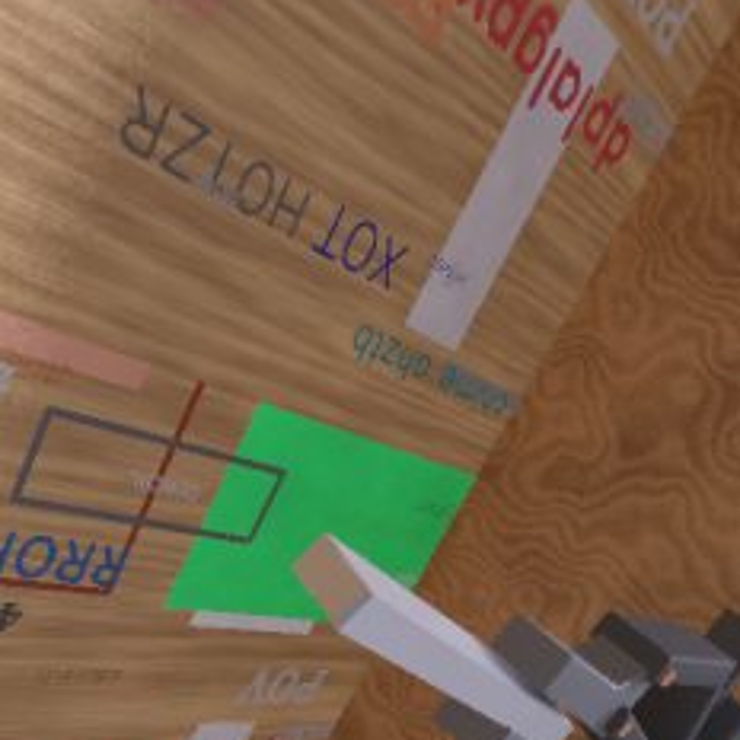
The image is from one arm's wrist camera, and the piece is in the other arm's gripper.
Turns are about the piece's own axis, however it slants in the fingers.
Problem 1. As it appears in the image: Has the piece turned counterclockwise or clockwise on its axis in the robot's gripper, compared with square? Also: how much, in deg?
Clockwise, 9 deg
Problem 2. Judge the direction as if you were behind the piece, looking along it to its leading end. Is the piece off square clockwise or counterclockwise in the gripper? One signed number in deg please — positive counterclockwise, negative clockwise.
9
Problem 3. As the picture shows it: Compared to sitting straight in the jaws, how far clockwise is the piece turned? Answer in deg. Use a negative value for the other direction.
9
